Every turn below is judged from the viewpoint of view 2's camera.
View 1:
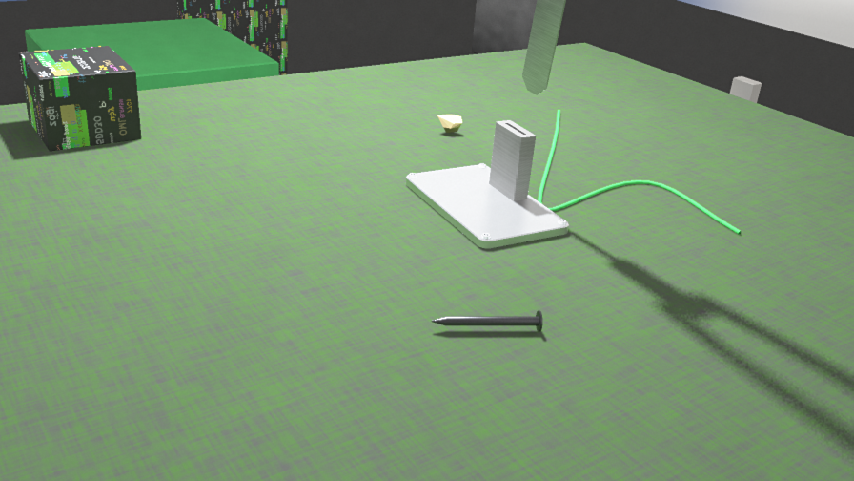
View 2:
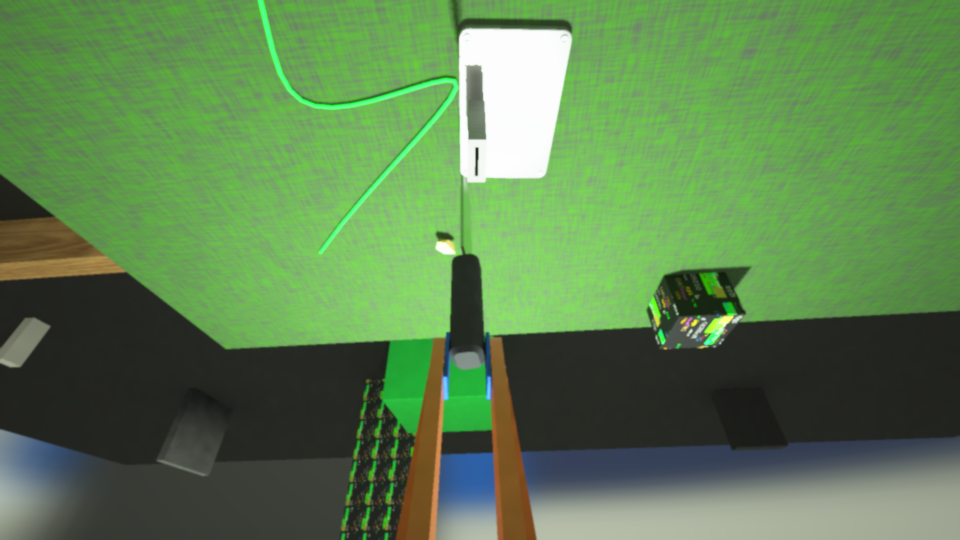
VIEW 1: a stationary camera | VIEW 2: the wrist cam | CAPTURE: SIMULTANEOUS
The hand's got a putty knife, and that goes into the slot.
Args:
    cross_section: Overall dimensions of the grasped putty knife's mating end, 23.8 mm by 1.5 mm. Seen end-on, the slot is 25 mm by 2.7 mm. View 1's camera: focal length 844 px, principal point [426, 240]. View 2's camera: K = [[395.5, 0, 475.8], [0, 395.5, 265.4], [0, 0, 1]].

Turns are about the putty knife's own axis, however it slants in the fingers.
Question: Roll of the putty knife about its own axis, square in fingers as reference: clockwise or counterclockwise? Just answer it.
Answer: counterclockwise
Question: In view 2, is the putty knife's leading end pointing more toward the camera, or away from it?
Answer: away
